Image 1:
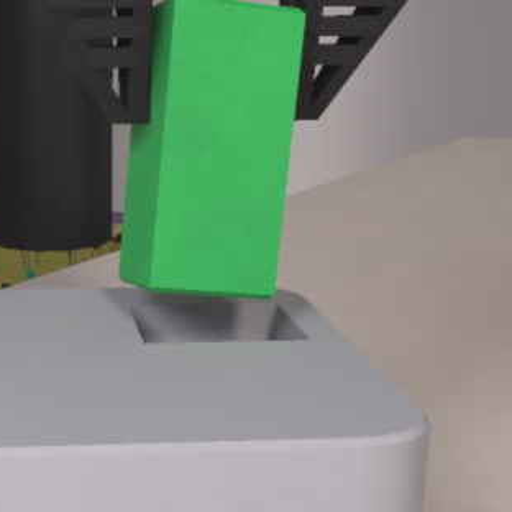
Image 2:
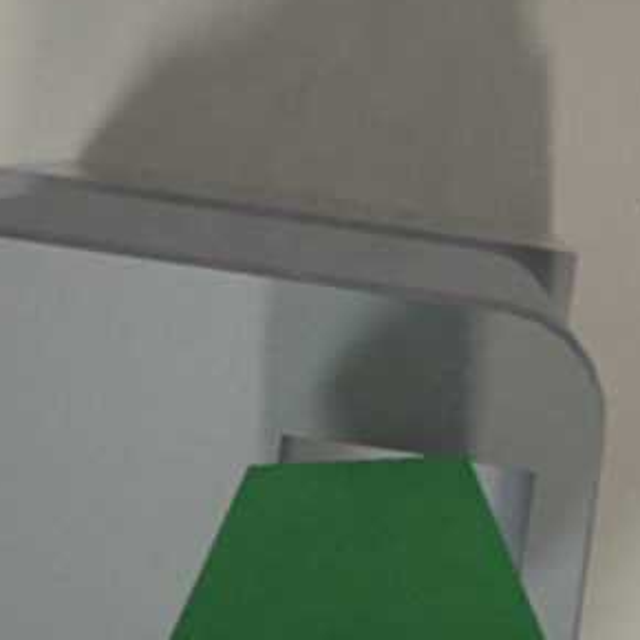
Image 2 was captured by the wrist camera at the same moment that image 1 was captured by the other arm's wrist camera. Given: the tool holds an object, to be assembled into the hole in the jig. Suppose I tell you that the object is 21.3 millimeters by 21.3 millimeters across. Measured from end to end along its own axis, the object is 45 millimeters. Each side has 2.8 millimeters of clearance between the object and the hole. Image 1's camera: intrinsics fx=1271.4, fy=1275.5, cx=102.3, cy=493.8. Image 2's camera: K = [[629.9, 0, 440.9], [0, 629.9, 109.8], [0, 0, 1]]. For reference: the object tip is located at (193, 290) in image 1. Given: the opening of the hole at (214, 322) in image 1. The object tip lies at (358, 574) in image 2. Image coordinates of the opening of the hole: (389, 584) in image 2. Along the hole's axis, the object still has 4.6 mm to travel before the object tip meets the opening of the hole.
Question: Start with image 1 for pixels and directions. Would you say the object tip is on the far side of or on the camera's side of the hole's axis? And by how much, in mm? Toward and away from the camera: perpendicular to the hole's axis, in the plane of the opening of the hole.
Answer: 3.1 mm to the far side
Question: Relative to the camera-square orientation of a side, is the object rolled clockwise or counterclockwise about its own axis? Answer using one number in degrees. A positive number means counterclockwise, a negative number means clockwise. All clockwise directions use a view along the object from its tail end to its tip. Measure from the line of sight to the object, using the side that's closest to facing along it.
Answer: 17
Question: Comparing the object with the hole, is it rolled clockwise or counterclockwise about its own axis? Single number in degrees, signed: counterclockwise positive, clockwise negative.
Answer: 8
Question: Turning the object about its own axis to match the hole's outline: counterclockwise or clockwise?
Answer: Clockwise
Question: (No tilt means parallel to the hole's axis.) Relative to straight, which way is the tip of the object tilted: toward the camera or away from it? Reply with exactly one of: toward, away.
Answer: toward
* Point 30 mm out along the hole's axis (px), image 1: (219, 138)
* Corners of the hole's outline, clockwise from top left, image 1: (127, 306), (276, 303), (310, 340), (143, 343)
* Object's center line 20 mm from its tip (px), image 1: (204, 169)
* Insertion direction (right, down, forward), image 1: [0.00, 0.93, 0.36]
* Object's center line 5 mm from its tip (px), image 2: (358, 606)
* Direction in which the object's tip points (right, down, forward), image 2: [-0.12, 0.15, 0.98]
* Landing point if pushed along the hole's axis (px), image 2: (364, 543)
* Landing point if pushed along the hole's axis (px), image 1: (192, 317)
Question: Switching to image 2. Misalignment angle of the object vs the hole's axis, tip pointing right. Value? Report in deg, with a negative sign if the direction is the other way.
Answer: -5
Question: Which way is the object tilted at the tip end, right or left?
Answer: Left
